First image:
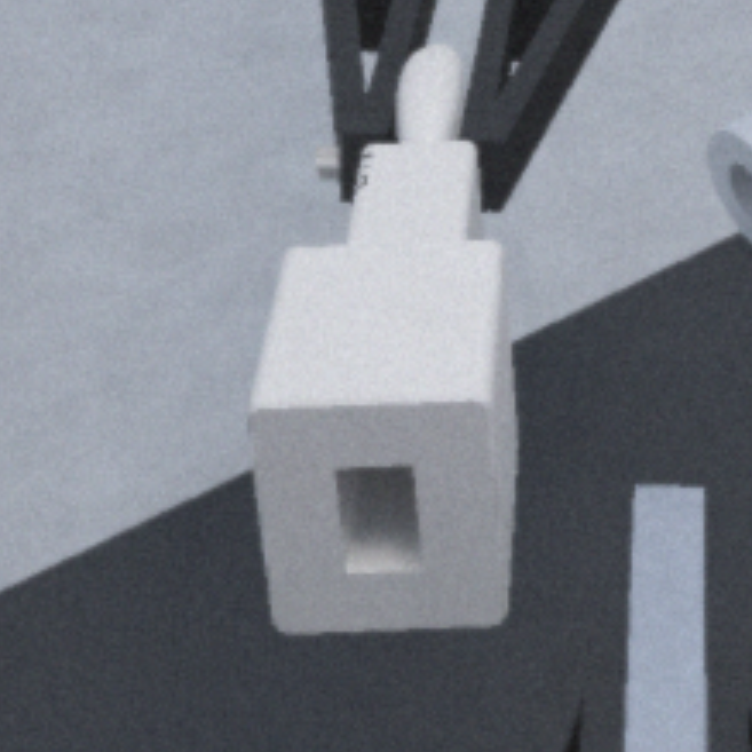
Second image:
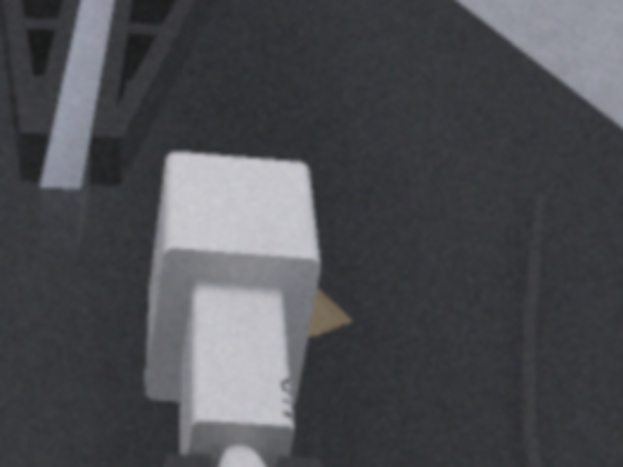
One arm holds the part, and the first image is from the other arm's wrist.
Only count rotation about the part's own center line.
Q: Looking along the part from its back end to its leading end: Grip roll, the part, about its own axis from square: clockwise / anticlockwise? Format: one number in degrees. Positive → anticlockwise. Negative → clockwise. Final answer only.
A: -5

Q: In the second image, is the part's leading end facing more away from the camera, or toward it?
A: away

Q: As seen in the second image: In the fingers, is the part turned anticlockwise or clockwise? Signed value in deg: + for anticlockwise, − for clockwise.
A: -5

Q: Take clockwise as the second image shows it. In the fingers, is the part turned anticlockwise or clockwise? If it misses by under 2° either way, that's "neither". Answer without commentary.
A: clockwise
